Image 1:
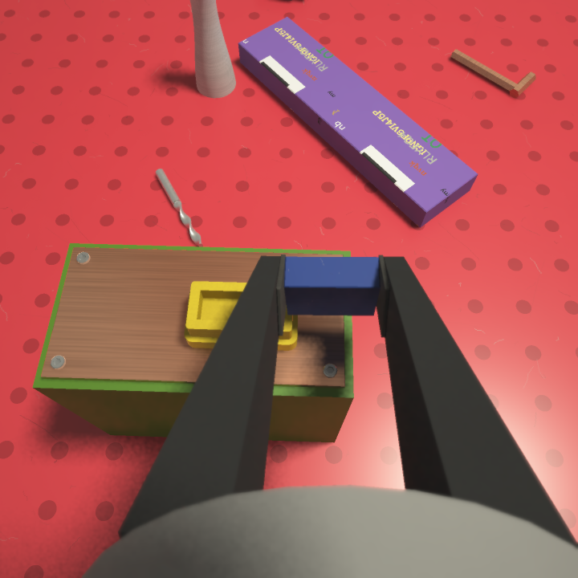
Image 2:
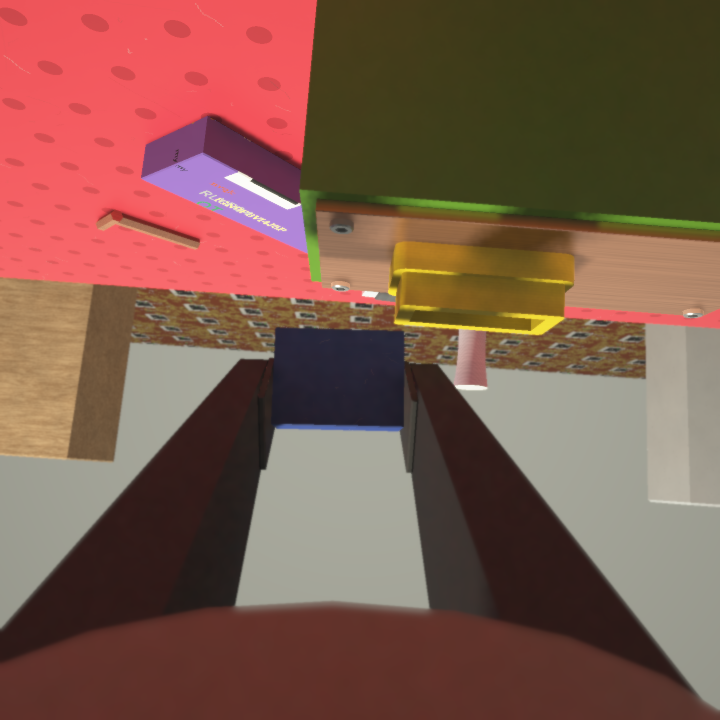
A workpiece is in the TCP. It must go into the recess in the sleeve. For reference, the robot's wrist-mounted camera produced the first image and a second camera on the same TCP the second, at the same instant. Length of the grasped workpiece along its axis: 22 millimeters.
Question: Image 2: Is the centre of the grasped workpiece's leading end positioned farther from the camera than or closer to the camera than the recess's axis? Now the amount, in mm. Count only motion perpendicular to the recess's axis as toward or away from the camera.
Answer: 3 mm closer

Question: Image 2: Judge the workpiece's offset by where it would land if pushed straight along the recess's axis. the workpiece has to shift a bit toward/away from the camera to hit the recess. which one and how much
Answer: away, 3 mm

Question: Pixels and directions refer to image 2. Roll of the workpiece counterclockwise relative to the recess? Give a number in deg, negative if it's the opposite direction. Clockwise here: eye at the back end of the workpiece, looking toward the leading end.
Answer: -0.1

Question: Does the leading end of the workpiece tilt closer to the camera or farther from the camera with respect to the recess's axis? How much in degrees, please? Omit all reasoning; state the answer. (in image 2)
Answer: 0.2 deg closer

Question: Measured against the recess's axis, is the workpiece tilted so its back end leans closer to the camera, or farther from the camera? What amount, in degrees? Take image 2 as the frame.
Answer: 0.2 deg farther
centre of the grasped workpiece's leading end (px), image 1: (330,301)
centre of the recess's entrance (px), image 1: (240,305)
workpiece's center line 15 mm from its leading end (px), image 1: (331,282)
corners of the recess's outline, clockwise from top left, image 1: (200,290), (283,292), (282,322), (196,319)
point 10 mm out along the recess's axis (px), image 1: (238,293)
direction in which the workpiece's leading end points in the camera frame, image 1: [0.05, 0.45, 0.89]
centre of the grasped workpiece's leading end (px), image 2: (340,333)
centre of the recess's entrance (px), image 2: (475,320)
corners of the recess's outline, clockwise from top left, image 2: (414,309), (545,319), (530,330), (409,321)
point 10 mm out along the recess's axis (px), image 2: (473,361)
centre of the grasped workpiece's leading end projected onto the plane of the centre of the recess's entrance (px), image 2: (341,310)
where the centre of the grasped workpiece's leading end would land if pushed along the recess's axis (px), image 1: (329,308)

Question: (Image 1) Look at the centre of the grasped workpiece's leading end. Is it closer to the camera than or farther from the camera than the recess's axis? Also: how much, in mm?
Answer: 2 mm closer
